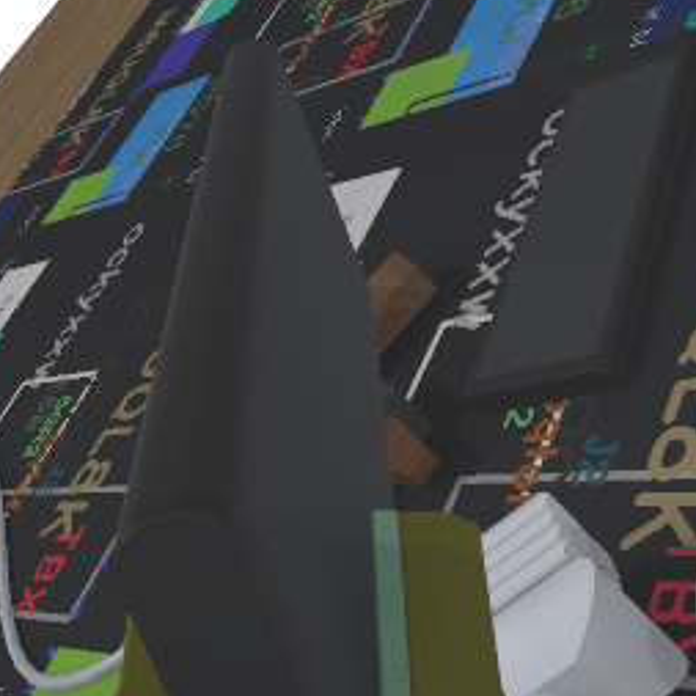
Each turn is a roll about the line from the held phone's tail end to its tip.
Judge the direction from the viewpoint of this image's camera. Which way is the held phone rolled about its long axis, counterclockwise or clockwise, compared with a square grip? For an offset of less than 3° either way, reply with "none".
Counterclockwise

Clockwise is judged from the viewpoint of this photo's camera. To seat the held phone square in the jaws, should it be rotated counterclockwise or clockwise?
Clockwise

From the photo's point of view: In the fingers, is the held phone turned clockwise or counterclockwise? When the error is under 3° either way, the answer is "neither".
Counterclockwise

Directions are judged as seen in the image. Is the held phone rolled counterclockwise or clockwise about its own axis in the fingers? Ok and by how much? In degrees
20.1° counterclockwise
